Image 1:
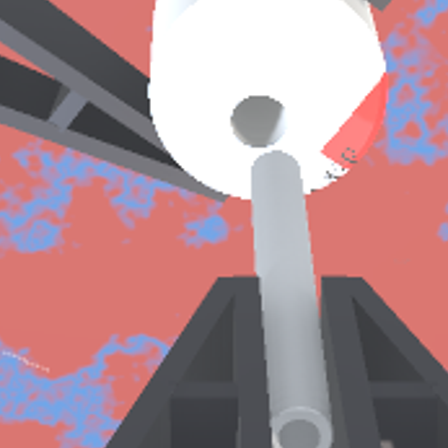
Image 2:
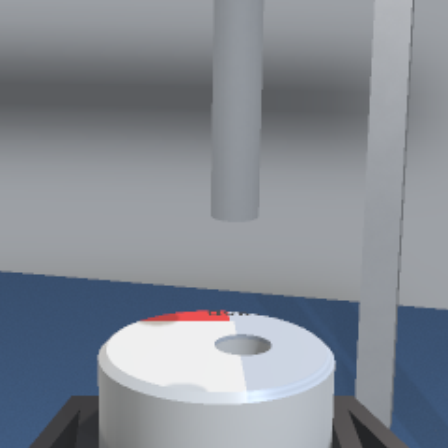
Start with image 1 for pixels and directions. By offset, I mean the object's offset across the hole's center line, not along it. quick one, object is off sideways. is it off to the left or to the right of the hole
to the right

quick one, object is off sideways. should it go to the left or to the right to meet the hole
to the left
